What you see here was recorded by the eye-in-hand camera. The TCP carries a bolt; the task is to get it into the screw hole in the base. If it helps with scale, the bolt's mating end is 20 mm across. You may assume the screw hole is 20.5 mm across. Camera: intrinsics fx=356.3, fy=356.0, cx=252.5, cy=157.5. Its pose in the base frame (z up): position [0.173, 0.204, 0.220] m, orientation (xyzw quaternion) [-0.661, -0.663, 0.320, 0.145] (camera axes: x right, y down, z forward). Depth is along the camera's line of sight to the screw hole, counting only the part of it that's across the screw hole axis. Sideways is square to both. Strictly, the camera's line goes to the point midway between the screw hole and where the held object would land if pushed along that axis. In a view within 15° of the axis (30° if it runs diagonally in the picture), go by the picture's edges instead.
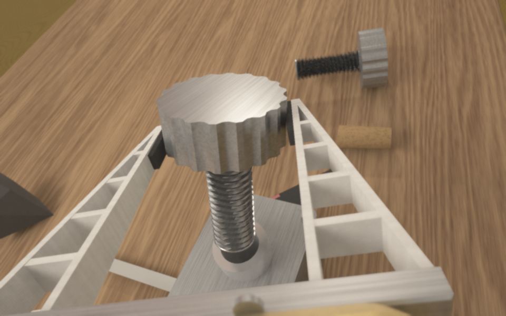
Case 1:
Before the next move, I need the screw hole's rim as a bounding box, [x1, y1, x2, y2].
[220, 226, 259, 263]
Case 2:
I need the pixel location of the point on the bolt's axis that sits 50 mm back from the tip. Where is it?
[227, 148]
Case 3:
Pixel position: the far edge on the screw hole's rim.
[230, 229]
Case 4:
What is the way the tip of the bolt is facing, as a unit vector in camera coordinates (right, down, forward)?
[0.03, 0.84, 0.54]
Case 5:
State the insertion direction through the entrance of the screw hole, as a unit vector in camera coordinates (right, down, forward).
[0.23, 0.62, 0.75]
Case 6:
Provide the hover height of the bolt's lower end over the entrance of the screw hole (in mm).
11.9 mm
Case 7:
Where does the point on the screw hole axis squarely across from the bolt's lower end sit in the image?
[233, 233]
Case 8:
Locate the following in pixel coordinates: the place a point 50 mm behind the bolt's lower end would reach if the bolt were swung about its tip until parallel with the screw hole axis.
[198, 178]
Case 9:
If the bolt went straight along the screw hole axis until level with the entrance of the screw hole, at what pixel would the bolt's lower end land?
[241, 248]
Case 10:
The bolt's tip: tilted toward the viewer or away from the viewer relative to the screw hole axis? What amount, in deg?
toward, 11.0°
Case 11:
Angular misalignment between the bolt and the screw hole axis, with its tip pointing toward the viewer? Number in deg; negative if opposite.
+11.0
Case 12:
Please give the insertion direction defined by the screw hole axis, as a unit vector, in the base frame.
[0.00, 0.00, -1.00]
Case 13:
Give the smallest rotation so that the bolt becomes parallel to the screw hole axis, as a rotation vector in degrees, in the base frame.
[9, 19, 0]
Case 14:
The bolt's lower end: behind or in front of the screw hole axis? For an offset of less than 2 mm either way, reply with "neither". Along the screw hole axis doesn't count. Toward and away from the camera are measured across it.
in front
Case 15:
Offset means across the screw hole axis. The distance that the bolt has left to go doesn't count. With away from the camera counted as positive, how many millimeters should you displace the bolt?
2.6 mm
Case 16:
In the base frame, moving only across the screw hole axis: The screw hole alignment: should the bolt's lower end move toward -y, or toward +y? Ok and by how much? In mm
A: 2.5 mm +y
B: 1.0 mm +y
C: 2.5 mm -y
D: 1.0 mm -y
D
